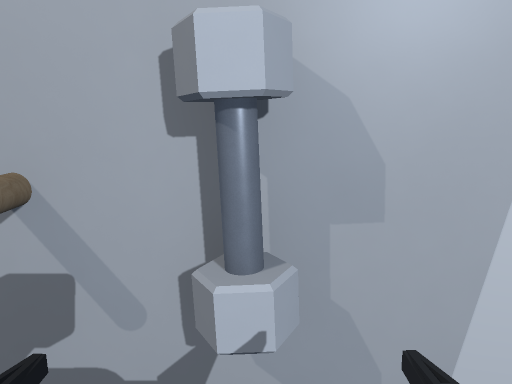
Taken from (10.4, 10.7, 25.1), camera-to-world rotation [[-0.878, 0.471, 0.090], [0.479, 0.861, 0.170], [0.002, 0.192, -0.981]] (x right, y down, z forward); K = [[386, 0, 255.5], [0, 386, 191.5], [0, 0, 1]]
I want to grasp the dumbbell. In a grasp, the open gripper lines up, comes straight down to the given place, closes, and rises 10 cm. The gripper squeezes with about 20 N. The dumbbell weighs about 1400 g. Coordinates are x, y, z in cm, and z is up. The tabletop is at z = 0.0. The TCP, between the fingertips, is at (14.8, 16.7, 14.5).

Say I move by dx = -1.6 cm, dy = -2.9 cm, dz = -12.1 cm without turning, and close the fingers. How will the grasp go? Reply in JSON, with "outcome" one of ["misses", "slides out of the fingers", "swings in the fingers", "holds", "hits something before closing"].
{"outcome": "holds"}
